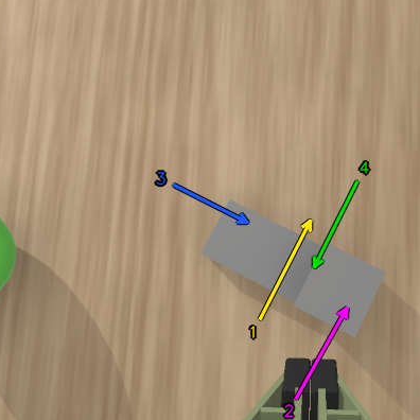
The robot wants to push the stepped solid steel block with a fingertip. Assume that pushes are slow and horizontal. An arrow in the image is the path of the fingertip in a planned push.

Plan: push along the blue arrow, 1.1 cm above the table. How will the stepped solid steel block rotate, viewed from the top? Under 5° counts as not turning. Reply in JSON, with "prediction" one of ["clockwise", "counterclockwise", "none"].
{"prediction": "none"}
